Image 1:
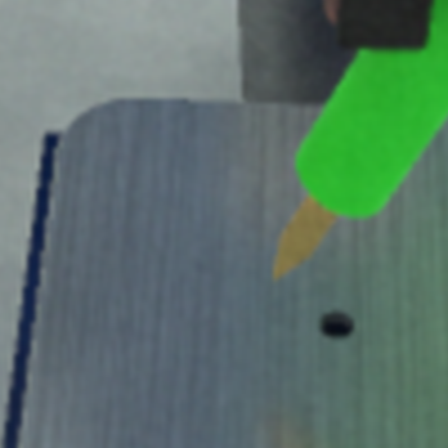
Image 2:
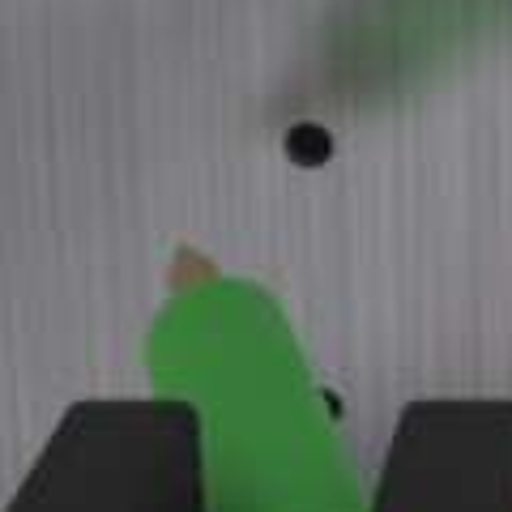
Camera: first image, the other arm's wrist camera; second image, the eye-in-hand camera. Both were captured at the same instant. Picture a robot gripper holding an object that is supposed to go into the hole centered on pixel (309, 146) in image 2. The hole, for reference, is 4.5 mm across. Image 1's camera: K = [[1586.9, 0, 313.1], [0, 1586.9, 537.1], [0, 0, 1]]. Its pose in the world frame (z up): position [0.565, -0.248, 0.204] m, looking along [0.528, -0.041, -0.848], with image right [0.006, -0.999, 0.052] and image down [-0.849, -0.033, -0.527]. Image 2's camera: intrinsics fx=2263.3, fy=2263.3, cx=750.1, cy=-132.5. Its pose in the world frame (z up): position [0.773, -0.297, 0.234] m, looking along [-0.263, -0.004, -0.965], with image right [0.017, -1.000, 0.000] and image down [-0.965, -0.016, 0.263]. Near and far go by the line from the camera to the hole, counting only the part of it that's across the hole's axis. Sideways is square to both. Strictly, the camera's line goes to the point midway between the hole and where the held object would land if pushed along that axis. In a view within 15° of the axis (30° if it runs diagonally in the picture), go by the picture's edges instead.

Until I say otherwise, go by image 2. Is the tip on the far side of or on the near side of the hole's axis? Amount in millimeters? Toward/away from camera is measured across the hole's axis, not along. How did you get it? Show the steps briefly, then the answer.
Image 2: tip at (181, 246), hole at (309, 146)
Image 1: tip at (274, 277), hole at (337, 325)
Let g be the gap along the axis, d the offset away from image 2's camera, and s the offset to the right in image 2
s ≈ -5.6 mm
In image 2 it looks 12.0 mm out along the axis: 0.42 g + 0.91 d + 0.03 s = 12.0
In image 1 it looks 4.9 mm out along the axis: 0.64 g - 0.71 d - 0.31 s = 4.9
Solving: g = 13.1 mm, d = 7.3 mm
Answer: 7.3 mm to the far side
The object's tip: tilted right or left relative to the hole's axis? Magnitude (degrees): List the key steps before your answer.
Tip at (181, 246)
30 mm back along its center line: (243, 414)
If it were straight, that would be at (79, 425)
The difference has a component of 139.6 px right
At about 14.04 px/mm, that's 139.6 / 14.04 = 9.9 mm
Its rear end leans asin(9.9 / 30) = 19° that way, so its tip points left
Answer: 19° left
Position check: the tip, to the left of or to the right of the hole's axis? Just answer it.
Left
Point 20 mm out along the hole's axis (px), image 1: (348, 216)
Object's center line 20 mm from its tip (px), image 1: (347, 168)
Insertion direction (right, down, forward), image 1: [-0.05, 0.53, 0.85]
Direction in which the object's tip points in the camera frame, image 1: [-0.42, 0.47, 0.77]
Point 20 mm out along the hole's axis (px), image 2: (262, 240)
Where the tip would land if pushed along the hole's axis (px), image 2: (217, 184)
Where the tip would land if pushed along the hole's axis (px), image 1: (271, 346)
